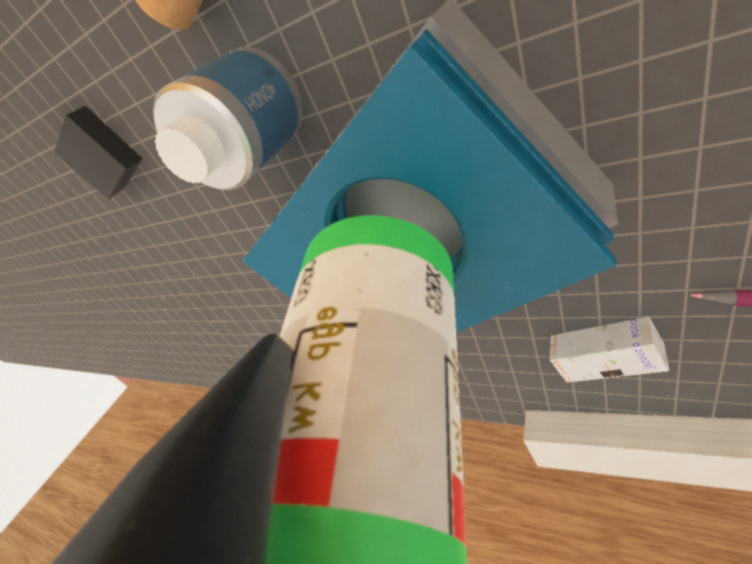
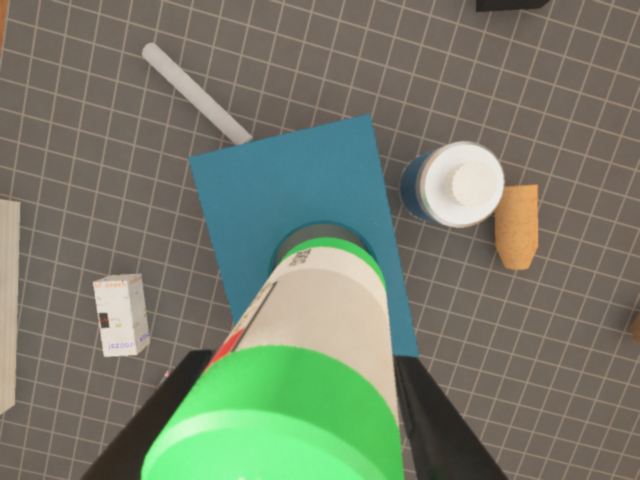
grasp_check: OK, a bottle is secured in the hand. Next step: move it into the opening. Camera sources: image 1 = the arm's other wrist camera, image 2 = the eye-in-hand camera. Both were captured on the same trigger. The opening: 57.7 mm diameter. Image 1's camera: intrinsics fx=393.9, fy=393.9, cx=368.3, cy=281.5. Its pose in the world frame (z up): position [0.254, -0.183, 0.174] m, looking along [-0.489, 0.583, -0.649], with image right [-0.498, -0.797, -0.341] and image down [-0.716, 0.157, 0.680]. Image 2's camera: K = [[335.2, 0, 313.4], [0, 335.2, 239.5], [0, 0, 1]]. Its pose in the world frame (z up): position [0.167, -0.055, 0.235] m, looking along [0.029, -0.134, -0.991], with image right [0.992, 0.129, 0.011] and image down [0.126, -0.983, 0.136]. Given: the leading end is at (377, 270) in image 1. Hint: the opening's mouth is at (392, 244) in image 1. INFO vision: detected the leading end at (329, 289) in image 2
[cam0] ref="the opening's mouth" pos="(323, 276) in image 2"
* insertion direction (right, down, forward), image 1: [0.34, -0.68, 0.65]
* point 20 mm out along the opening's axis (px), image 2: (325, 285)
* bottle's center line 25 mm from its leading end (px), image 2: (322, 314)
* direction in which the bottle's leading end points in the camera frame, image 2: [0.16, -0.30, 0.94]
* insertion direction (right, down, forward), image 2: [-0.01, -0.14, 0.99]
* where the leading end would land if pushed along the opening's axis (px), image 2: (327, 279)
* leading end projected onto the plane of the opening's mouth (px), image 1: (393, 239)
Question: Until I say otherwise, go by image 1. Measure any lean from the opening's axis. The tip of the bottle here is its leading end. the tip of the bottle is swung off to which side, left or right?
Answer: left
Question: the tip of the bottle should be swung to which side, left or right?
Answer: right
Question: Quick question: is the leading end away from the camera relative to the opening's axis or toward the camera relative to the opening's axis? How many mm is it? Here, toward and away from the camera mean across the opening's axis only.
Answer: toward, 2.6 mm
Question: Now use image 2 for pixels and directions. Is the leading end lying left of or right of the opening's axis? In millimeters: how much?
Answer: right, 1.9 mm
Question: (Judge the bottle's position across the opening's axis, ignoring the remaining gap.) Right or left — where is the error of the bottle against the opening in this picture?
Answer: Right
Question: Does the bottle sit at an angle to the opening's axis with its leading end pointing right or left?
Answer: right
